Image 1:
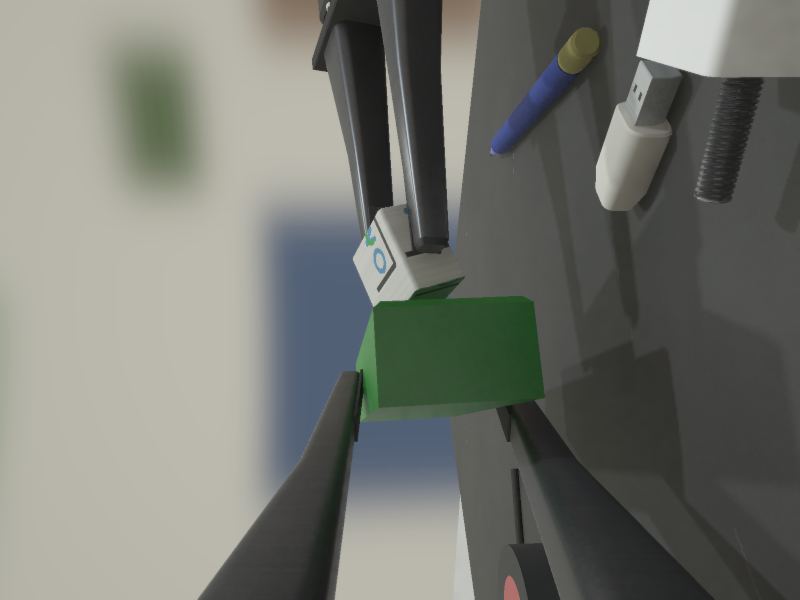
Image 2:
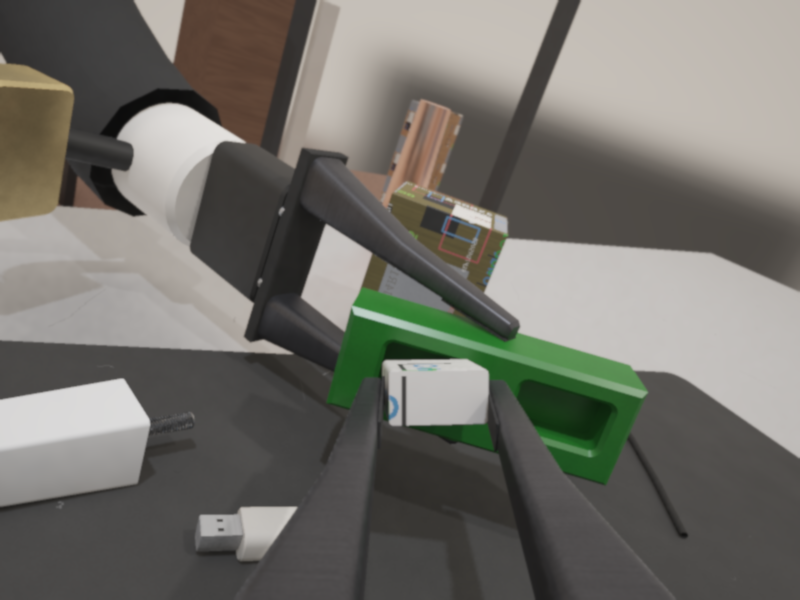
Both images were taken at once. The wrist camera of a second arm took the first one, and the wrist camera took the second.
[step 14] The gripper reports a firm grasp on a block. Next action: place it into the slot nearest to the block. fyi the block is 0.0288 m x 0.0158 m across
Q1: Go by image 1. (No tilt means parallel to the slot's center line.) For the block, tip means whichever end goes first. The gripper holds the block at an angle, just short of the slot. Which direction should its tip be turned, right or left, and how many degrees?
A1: Left, 19.7 degrees
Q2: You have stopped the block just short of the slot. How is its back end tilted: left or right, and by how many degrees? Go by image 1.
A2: Left, 19.7°
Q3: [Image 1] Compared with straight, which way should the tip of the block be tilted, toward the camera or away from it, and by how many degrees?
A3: Away from the camera, 3.7°
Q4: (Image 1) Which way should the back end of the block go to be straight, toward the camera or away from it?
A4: Toward the camera, by 3.7°.
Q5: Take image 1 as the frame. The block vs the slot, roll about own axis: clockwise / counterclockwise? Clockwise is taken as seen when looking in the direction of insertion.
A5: Counterclockwise
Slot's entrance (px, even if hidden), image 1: [426, 322]
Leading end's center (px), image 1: [422, 305]
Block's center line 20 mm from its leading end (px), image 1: [394, 245]
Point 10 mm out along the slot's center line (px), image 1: [423, 287]
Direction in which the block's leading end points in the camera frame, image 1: [0.39, 0.87, -0.29]
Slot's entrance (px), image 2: [425, 379]
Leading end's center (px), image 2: [426, 384]
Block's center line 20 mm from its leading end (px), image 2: [436, 394]
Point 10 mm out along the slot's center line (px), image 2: [423, 392]
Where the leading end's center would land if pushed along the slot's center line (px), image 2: [427, 377]
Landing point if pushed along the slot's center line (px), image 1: [423, 322]
